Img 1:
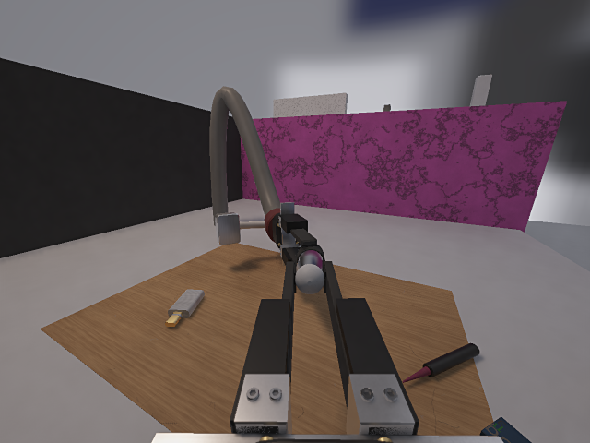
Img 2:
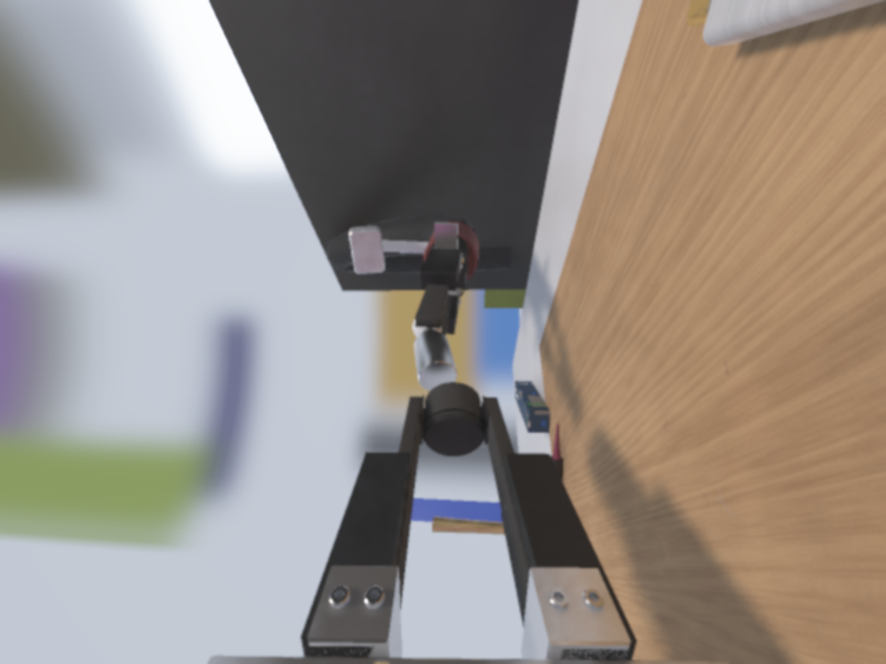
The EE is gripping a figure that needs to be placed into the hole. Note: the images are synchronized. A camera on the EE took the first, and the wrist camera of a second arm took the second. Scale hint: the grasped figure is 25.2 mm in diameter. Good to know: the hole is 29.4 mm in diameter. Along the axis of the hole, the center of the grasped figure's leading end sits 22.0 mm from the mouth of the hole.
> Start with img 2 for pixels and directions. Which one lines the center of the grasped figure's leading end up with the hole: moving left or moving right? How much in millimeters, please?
right, 9.1 mm

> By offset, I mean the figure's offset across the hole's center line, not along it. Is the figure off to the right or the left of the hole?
It's off to the left.

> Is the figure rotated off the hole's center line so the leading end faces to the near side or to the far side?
far side

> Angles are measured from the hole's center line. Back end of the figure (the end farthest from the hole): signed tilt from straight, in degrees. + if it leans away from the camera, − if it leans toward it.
-2°

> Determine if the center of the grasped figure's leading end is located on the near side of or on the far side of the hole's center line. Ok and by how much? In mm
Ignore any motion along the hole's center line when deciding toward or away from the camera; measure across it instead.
near side, 0.7 mm

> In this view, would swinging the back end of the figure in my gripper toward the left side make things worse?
Yes
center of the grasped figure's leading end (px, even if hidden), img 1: x=310, y=262
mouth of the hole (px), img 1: x=311, y=262
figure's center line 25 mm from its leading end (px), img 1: x=310, y=268
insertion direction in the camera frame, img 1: [0.05, -0.21, 0.98]
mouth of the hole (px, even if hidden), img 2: x=452, y=402
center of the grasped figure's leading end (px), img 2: x=437, y=377
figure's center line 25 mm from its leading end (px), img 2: x=432, y=353
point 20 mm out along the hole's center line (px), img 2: x=452, y=380
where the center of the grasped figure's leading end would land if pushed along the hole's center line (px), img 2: x=437, y=401
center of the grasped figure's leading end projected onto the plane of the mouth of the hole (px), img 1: x=310, y=254
